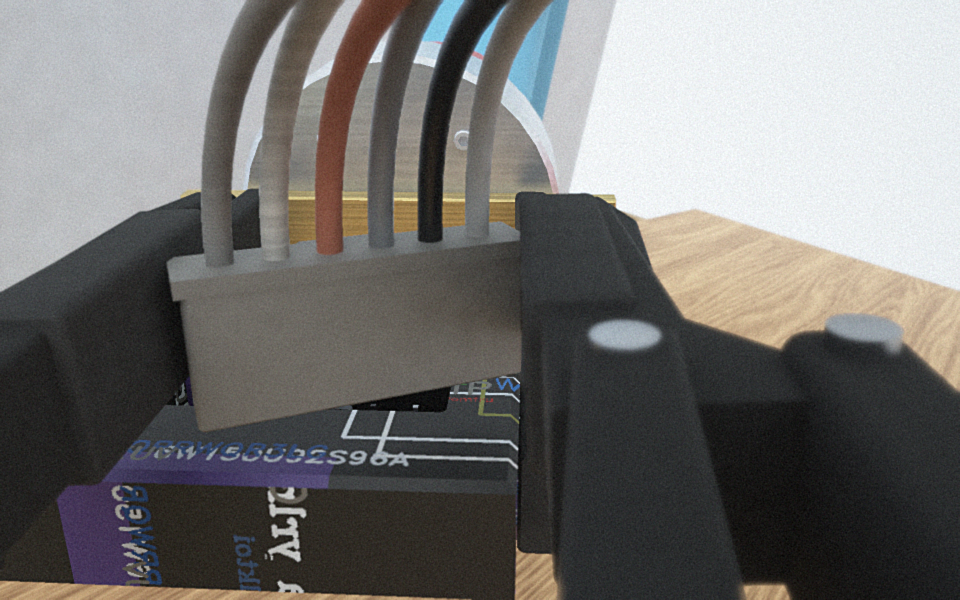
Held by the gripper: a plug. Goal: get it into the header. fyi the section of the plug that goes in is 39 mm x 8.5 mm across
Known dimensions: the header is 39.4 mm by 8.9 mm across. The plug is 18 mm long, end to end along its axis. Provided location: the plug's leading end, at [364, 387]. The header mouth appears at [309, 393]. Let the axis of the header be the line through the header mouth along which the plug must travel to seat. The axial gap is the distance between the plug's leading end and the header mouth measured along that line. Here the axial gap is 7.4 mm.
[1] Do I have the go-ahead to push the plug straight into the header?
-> No. Turn the plug 26.5 degrees clockwise, as seen from its rear end. Move the plug 7 mm to the left and 15 mm away from the viewer. Then slide it straight in.
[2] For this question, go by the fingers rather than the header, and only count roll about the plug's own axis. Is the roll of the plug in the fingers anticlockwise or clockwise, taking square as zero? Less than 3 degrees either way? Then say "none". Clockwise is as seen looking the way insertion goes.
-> anticlockwise
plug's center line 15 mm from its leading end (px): [357, 269]
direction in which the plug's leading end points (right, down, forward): [0.00, 0.94, 0.34]
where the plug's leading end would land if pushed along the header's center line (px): [367, 440]
